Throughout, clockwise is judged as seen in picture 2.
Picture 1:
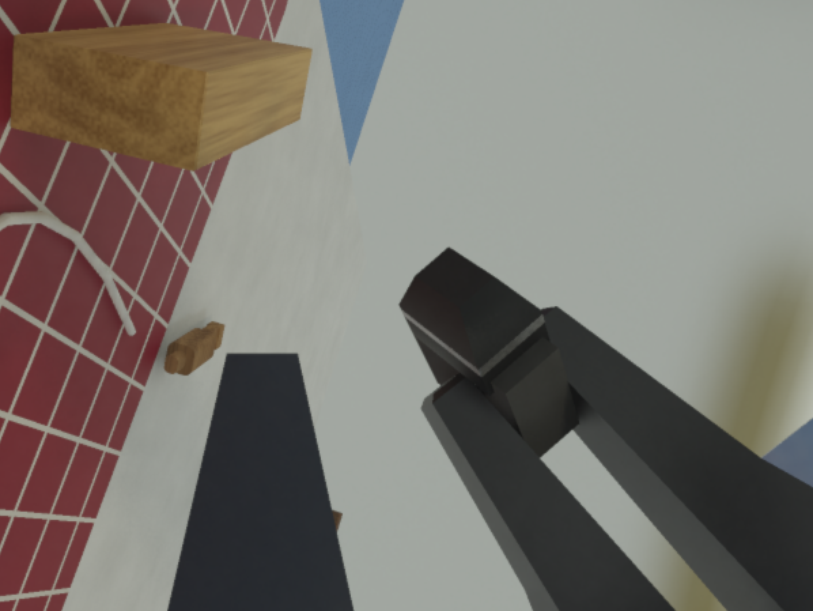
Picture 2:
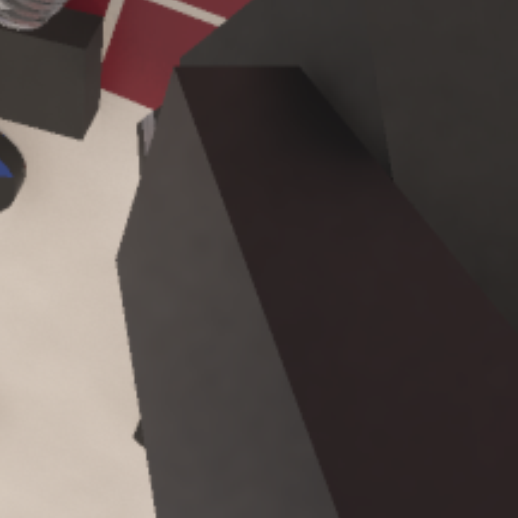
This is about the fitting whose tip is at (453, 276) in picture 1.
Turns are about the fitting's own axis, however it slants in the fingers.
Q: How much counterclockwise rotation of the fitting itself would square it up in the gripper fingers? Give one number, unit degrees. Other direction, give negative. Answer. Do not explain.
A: 3
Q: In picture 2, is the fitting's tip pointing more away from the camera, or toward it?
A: Away
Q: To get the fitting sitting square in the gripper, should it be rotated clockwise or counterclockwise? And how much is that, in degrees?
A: Counterclockwise, 3°
